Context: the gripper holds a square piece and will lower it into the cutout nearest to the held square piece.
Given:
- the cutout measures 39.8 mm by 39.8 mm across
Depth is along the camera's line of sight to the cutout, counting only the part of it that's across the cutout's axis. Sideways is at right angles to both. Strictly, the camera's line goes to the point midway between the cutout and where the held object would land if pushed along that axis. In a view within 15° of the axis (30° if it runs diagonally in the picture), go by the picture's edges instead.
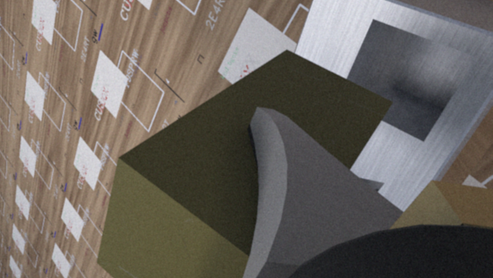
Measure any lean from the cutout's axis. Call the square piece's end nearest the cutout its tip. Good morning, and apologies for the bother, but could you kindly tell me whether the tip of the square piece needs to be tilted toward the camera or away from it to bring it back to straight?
Toward
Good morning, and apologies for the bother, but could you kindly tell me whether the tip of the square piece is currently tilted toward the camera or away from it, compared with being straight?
Away
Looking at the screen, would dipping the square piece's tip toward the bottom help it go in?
Yes
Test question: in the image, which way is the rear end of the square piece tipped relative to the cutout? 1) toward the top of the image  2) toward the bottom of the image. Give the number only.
2
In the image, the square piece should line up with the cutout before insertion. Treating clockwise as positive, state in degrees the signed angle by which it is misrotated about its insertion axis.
+5°
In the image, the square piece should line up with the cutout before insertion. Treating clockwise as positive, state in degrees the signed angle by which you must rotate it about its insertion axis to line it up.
-5°
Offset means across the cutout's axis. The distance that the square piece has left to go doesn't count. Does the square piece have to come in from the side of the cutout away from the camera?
Yes
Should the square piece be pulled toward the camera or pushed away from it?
pulled
